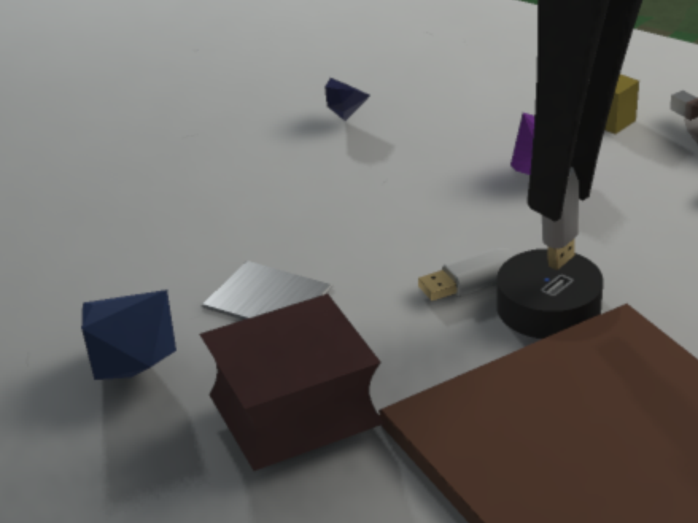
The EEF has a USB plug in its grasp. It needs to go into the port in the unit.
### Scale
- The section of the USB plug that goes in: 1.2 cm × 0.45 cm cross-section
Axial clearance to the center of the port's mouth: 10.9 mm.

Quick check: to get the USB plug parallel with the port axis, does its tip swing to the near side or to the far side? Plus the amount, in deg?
5° to the near side

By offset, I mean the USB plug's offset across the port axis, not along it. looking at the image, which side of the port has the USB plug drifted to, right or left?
right
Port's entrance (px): (557, 285)
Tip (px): (561, 260)
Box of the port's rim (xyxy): [543, 275, 571, 294]
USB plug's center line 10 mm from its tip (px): (561, 241)
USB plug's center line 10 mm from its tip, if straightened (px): (562, 239)
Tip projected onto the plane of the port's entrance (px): (560, 282)
